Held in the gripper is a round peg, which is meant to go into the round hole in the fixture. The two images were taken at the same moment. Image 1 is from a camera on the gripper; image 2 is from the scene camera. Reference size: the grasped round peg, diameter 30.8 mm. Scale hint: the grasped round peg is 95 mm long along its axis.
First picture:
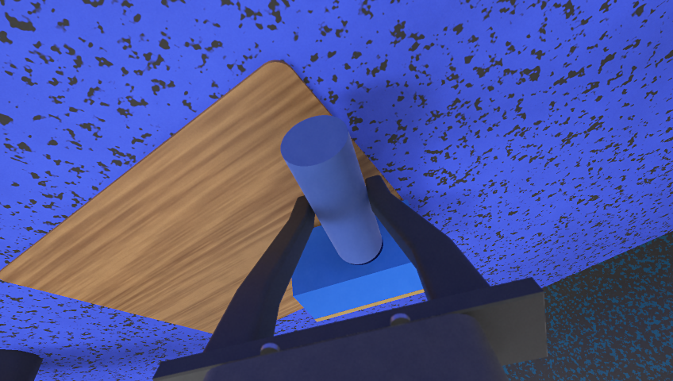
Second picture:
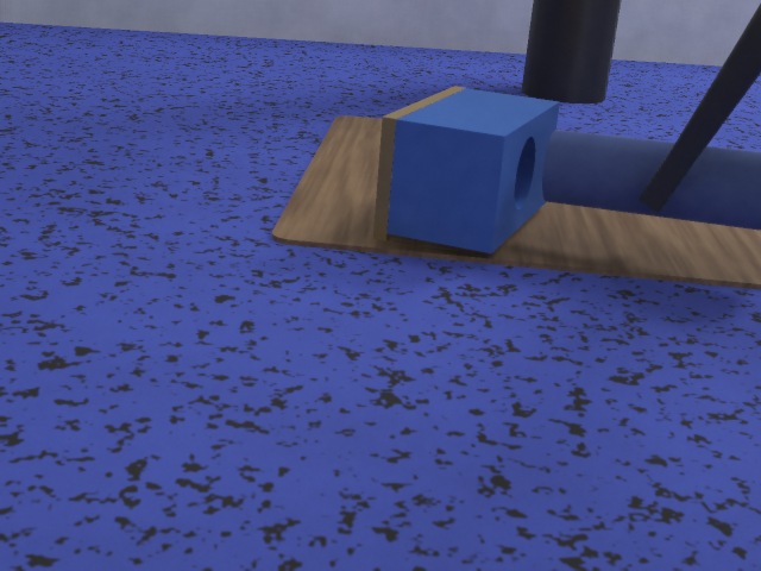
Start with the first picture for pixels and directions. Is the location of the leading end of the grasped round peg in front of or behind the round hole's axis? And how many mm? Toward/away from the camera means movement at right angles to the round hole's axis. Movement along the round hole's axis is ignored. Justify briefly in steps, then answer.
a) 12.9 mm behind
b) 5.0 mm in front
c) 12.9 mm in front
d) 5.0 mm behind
The first picture: leading end at (358, 242), round hole at (360, 243)
The second picture: leading end at (551, 165), round hole at (525, 173)
Let g be the gap along the axis, d the offset away from the first picture's camera, and s the offset to the right in the first picture
s ≈ -0.8 mm
In the first picture it looks 1.6 mm out along the axis: 0.53 g + 0.85 d = 1.6
In the second picture it looks 10.5 mm out along the axis: 0.97 g + 0.08 d - 0.21 s = 10.5
Solving: g = 11.1 mm, d = -5.0 mm
Answer: b
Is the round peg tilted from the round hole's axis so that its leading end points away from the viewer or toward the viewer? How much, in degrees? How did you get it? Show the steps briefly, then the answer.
If it were straight, the round peg would be seen about 32° from end-on
It's seen about 30° from end-on
Its rear end leans 32 - 30 = 2° toward the viewer, so its leading end points away from the viewer
Answer: Away, 2°
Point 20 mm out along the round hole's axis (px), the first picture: (354, 228)
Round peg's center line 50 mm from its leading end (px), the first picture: (339, 198)
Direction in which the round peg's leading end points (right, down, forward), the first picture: [0.26, 0.61, 0.75]
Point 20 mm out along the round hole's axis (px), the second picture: (570, 180)
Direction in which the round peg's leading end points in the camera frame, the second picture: [-0.93, -0.16, 0.34]
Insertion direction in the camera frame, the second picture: [-0.93, -0.19, 0.33]
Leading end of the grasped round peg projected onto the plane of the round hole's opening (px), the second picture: (526, 161)
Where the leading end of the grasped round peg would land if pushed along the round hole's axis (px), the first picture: (362, 250)
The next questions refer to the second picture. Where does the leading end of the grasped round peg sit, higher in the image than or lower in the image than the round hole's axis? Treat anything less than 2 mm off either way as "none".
Higher
